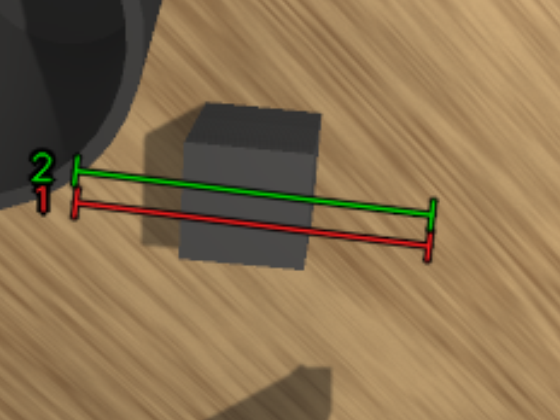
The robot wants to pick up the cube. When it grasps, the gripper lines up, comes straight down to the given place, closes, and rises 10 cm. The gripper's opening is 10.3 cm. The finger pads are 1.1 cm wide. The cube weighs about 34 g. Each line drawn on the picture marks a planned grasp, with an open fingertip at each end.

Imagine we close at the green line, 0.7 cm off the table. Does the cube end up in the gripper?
Yes.
